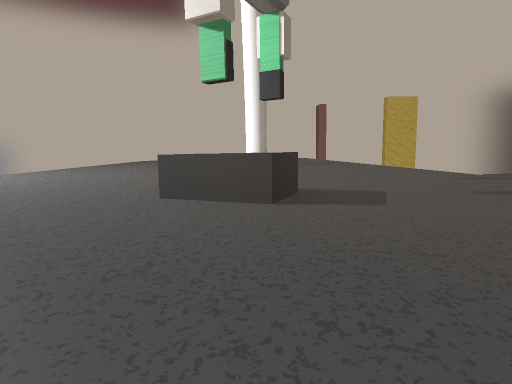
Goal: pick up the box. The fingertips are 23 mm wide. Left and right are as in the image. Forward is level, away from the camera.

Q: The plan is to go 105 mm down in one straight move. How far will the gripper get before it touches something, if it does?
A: About 59 mm
